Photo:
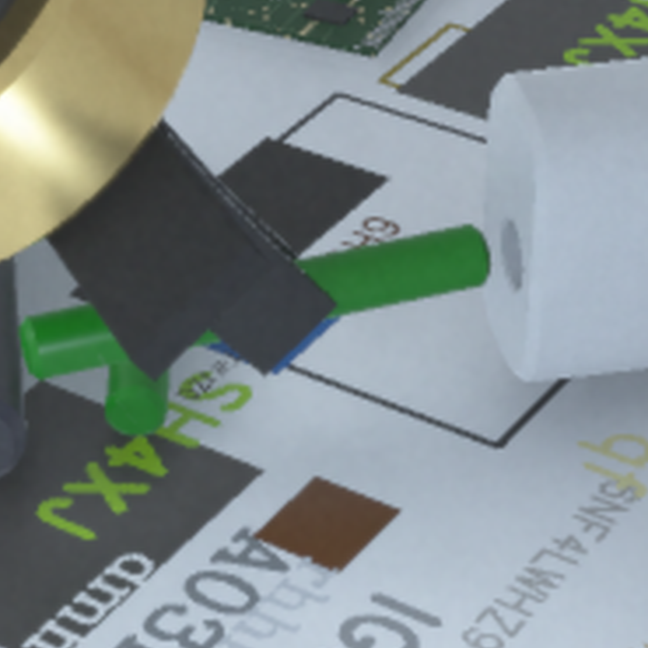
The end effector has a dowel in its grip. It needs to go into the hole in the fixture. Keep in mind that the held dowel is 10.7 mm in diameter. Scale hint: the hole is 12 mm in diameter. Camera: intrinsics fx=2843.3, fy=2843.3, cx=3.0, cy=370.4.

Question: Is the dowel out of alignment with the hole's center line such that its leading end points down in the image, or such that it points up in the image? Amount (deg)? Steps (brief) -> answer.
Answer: Leading end at (482,253)
50 mm back along its center line: (193,314)
If it were straight, that would be at (185,287)
The difference has a component of 27.1 px down in the image
At about 6.08 px/mm, that's 27.1 / 6.08 = 4.5 mm
Its tail end leans asin(4.5 / 50) = 5° that way, so its leading end points up in the image
Answer: up, 5°
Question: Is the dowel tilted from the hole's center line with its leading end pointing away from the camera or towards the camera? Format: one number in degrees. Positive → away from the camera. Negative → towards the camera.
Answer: 4
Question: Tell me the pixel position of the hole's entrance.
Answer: (511,255)
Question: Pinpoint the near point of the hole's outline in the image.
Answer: (520,254)
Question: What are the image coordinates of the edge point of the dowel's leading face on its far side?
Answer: (475,254)
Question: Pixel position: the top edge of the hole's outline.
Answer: (507,219)
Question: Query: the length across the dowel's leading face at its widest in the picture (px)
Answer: 48 px
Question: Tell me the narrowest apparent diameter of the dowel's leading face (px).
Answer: 15 px
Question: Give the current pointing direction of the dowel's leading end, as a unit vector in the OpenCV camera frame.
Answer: [0.97, -0.21, 0.13]
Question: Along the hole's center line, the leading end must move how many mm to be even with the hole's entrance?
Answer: 4.8 mm
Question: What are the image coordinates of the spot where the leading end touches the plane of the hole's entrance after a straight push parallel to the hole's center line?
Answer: (510,250)
